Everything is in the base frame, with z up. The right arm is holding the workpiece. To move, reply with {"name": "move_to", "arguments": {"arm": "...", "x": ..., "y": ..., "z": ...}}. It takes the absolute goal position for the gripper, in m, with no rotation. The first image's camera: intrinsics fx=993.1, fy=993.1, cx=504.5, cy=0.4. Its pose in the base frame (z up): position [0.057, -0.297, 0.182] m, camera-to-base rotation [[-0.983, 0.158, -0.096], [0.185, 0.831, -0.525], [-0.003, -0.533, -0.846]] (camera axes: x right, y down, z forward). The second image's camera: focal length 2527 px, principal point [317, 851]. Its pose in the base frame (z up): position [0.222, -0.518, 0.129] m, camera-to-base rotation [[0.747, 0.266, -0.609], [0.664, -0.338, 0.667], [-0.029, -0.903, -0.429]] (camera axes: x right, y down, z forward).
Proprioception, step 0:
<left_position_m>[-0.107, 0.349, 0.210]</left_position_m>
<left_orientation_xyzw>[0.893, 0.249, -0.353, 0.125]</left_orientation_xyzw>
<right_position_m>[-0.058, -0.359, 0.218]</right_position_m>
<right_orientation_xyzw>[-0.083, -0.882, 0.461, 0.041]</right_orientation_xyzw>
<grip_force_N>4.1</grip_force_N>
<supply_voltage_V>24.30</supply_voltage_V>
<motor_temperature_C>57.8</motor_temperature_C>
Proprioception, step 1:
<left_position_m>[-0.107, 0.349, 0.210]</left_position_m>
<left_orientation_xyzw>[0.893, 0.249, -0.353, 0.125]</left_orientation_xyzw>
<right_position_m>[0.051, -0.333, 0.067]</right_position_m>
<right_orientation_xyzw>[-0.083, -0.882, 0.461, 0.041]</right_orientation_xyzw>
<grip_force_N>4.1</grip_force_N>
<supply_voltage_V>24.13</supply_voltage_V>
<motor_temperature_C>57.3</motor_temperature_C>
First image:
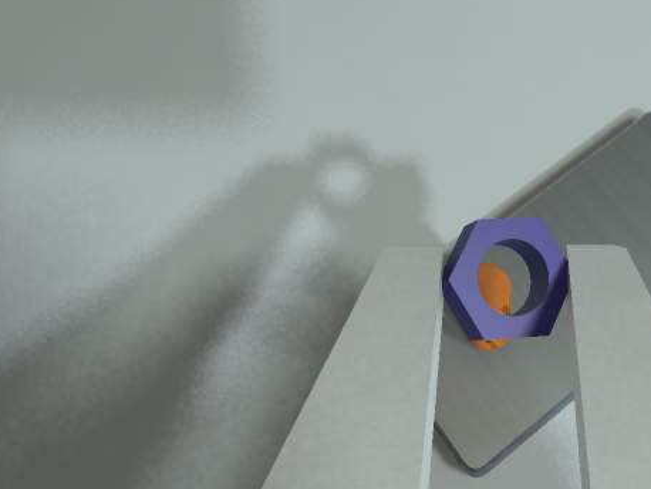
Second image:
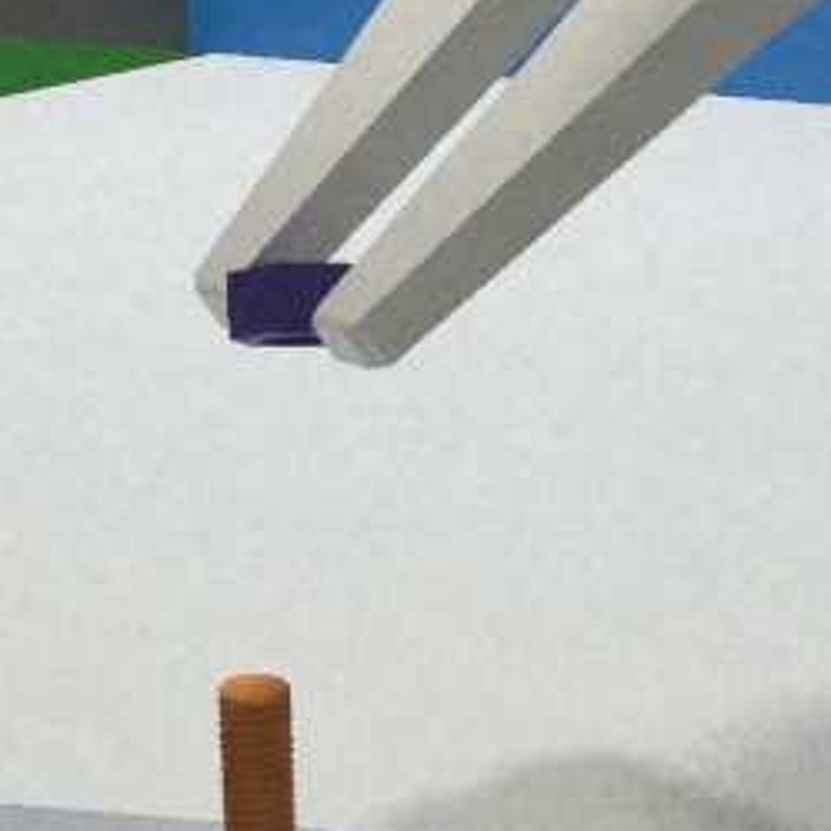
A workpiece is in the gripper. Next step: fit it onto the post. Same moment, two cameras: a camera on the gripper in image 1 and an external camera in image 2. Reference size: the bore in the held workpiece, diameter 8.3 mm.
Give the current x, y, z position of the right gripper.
[0.051, -0.333, 0.067]
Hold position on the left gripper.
{"name": "move_to", "arguments": {"arm": "left", "x": -0.107, "y": 0.349, "z": 0.210}}
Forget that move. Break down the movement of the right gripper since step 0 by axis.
[0.109, 0.026, -0.151]
